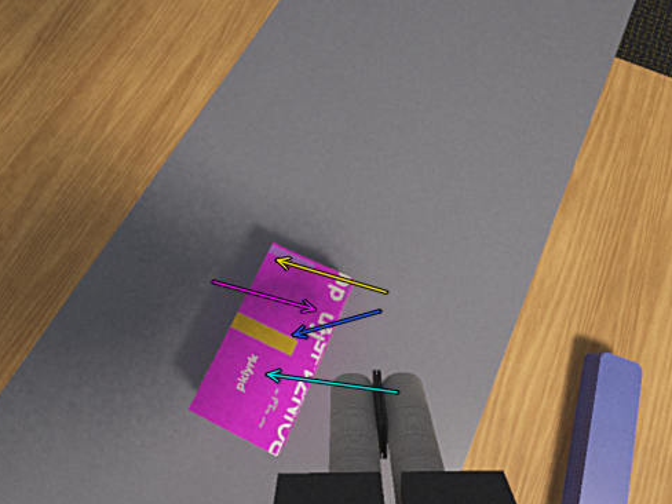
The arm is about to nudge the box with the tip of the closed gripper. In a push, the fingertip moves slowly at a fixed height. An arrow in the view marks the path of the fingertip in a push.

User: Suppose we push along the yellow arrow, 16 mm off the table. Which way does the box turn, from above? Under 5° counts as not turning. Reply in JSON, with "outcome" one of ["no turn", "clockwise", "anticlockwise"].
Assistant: {"outcome": "anticlockwise"}
